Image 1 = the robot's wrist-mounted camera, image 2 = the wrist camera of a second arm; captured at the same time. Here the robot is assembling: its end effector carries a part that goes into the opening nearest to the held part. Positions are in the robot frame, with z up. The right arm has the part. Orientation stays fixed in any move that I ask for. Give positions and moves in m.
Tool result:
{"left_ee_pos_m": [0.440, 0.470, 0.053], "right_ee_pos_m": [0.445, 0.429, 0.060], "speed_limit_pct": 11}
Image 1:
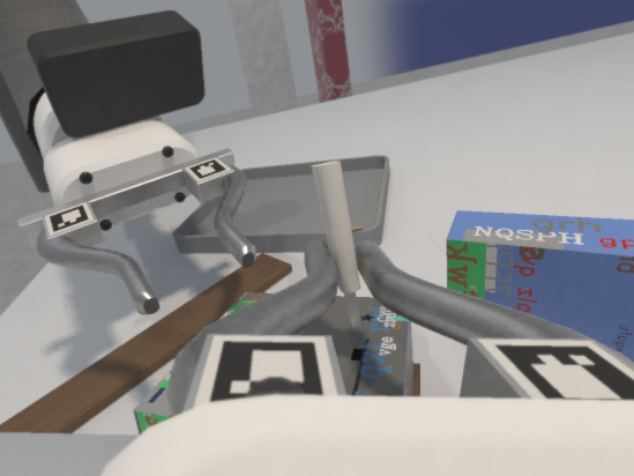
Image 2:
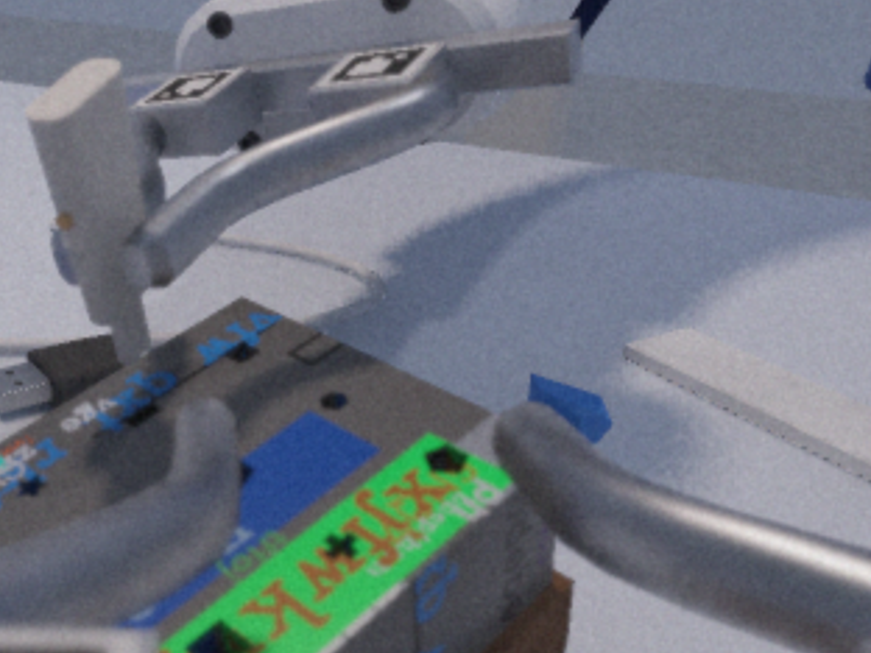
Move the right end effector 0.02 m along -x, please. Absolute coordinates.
[0.425, 0.429, 0.060]
